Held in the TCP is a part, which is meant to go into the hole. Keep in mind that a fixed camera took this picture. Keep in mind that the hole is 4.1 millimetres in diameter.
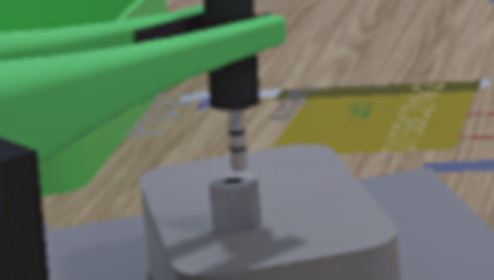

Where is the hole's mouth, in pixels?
(233, 180)
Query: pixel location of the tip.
(239, 169)
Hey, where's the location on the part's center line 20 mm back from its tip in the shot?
(233, 74)
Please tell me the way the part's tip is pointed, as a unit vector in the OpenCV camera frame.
[0.02, 0.97, 0.24]
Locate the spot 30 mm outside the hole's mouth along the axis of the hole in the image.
(218, 37)
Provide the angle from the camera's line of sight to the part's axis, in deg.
70
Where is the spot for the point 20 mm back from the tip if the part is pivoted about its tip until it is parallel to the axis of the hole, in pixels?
(229, 73)
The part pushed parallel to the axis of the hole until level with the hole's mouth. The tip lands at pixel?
(240, 182)
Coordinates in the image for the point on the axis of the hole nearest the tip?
(231, 167)
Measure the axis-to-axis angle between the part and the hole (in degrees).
4
